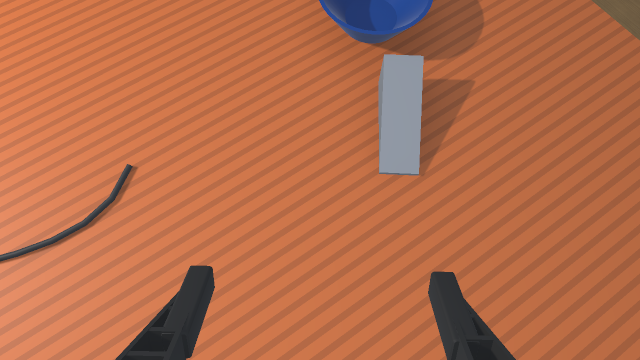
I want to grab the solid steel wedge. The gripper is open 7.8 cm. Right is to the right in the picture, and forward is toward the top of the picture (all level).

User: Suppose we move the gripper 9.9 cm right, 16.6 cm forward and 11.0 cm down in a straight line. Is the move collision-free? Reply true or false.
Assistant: true
